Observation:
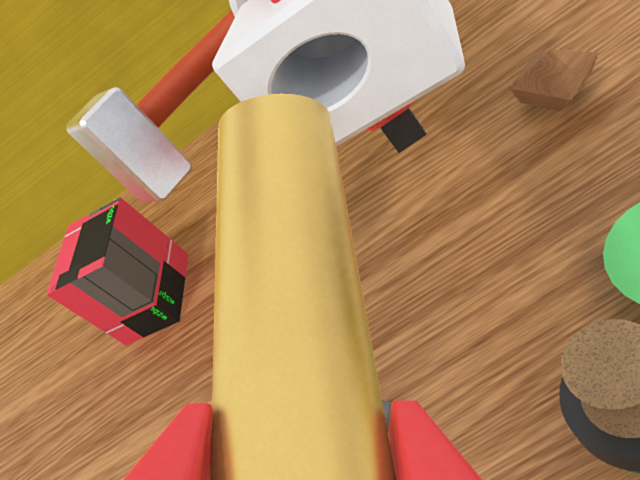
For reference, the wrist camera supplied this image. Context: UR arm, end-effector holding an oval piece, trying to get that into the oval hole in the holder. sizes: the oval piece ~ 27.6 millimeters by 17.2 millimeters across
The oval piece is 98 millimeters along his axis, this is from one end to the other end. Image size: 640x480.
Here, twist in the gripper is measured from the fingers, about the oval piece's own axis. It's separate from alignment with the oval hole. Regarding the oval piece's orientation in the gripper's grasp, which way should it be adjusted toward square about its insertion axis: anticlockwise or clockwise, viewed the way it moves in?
Clockwise
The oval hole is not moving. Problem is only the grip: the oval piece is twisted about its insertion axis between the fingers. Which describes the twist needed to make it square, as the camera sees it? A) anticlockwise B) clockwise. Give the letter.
B
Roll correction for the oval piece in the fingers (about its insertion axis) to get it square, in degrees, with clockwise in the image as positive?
3°
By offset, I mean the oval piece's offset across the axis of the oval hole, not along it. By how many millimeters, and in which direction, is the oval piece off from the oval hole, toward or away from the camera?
4.6 mm away from the camera
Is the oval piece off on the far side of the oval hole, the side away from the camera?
Yes
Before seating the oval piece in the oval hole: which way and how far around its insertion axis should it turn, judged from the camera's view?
counterclockwise 33°
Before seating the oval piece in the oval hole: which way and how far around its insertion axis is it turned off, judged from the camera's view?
clockwise 33°
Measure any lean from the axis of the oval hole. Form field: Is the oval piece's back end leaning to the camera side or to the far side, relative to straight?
The back end leans 5° to the far side.
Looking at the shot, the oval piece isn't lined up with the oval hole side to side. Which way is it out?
Left
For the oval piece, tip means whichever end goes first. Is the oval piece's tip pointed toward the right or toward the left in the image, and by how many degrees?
Toward the left, 12°
